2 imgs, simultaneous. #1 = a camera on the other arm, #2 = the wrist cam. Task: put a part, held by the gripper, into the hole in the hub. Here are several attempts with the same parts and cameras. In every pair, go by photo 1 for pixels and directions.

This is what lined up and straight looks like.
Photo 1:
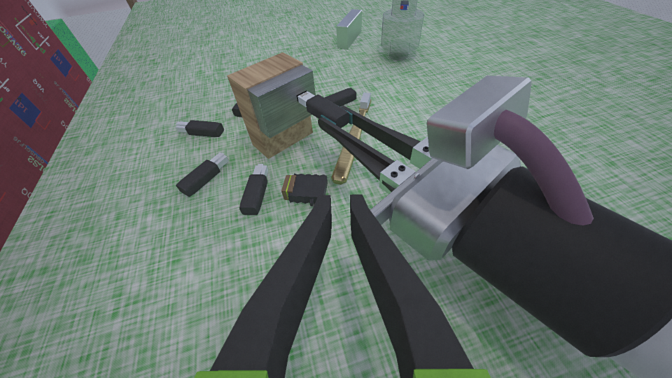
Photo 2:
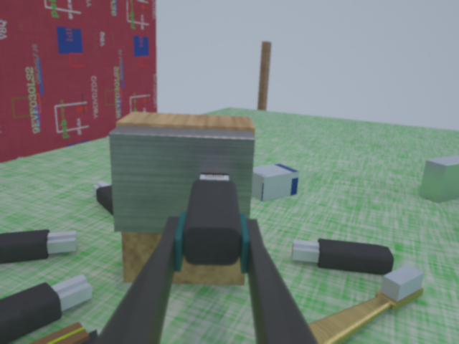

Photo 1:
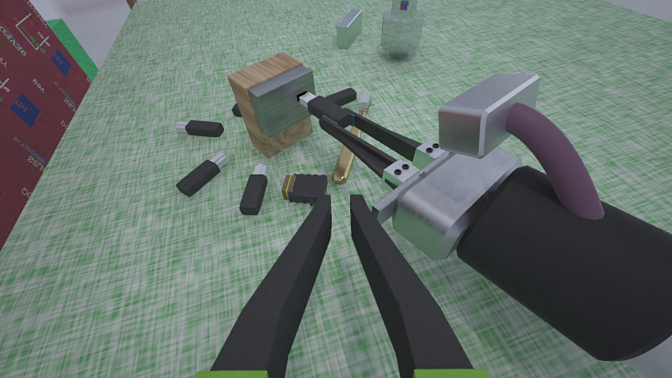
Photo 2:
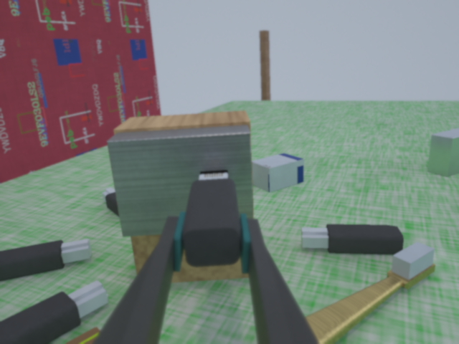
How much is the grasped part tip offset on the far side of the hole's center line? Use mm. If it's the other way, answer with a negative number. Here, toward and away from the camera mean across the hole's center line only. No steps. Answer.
-0.1

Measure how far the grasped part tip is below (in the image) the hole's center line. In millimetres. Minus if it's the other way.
0.0

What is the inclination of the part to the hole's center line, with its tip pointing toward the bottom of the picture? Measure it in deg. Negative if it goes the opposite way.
0

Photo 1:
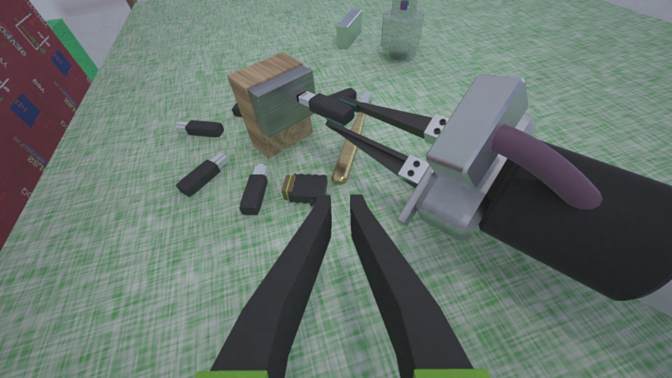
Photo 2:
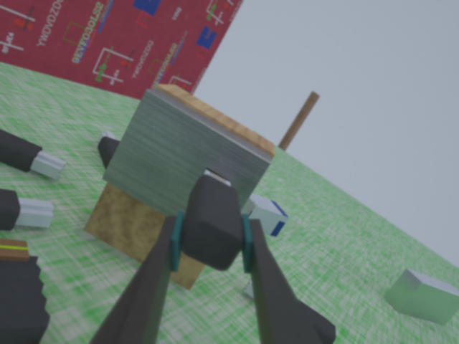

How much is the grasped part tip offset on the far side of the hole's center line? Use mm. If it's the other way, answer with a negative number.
0.0

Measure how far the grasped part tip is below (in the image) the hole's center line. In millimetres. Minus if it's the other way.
0.0

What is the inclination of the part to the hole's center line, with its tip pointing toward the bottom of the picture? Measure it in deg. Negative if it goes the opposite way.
6

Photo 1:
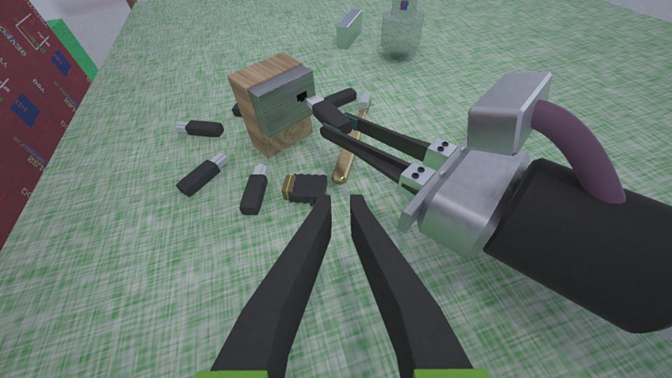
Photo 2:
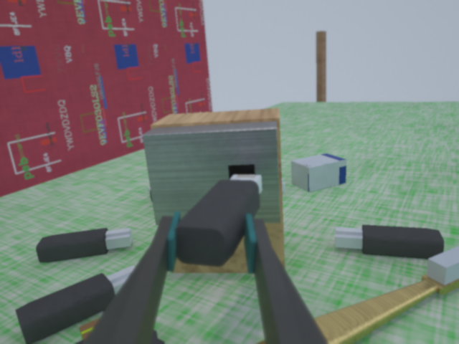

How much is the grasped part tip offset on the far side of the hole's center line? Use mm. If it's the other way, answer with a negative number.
3.2

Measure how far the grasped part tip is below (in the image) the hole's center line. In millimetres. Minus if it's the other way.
-1.9

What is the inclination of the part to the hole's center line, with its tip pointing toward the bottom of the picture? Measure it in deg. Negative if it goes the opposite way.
-7

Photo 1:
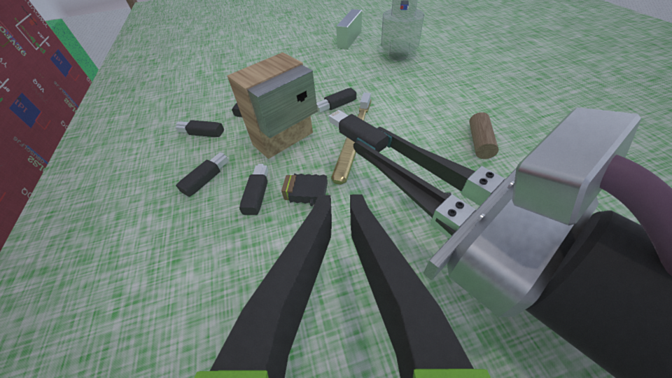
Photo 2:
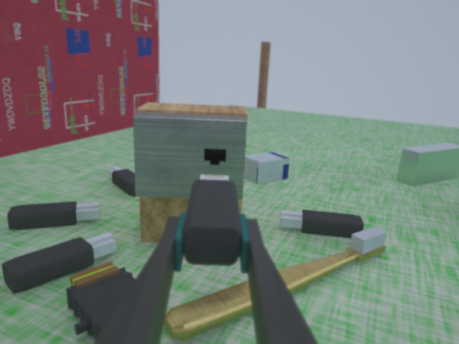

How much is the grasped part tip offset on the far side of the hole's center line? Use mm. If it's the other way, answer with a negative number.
0.1

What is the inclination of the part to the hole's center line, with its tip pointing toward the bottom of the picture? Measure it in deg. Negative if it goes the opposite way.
0

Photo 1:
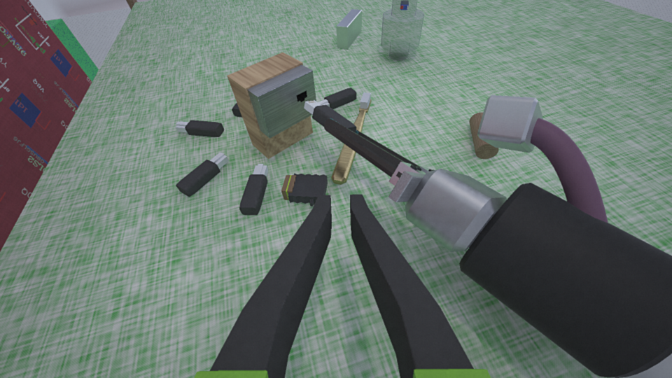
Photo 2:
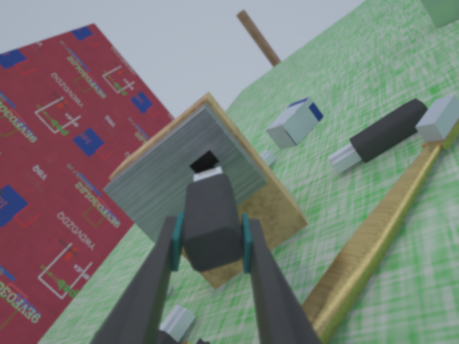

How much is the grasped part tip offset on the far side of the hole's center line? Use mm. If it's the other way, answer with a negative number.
3.2

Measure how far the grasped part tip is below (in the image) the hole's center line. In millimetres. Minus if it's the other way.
2.7

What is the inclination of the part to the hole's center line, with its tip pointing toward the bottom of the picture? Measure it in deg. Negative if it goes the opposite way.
-3
